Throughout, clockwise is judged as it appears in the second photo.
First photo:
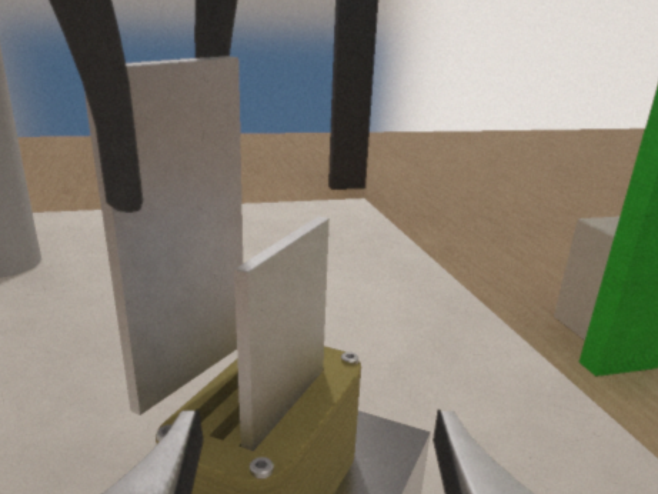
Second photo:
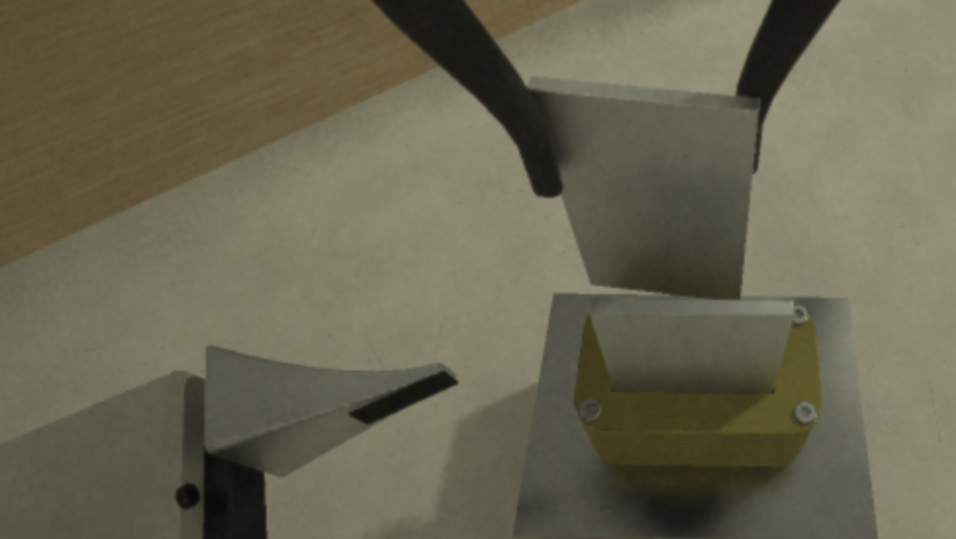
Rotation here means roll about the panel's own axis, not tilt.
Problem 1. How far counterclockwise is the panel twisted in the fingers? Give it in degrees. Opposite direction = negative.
-15

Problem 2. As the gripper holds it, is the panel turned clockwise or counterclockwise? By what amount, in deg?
15 degrees clockwise
